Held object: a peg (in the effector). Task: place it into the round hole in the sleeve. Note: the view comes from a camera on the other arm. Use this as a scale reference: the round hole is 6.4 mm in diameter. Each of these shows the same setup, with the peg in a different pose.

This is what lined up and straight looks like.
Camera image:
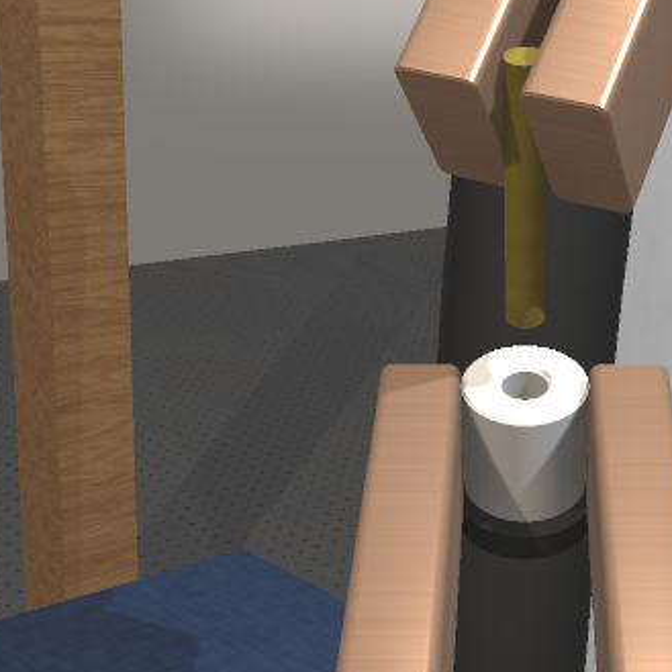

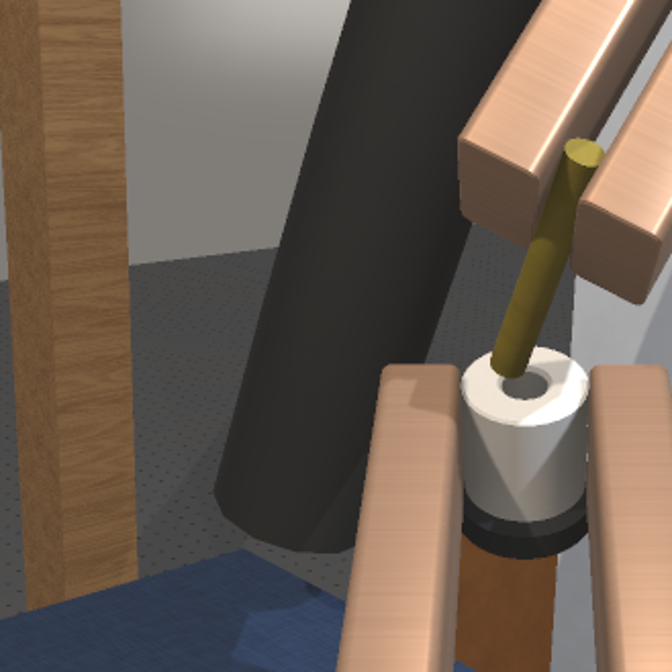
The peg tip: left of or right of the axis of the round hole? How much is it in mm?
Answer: Left, 2.3 mm
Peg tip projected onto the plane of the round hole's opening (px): [508, 380]
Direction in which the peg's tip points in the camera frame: [-0.25, 0.65, 0.72]

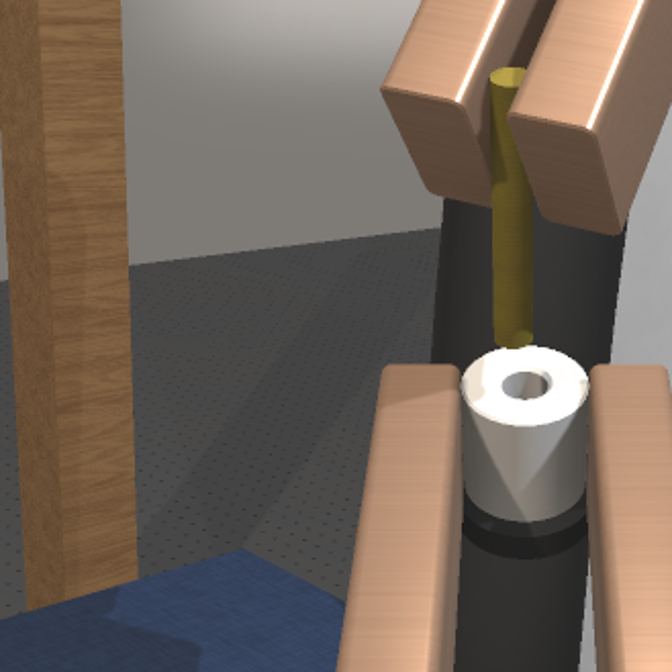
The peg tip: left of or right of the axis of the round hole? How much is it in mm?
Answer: Left, 1.5 mm
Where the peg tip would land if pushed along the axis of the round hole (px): [513, 396]
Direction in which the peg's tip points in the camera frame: [0.00, 0.78, 0.63]
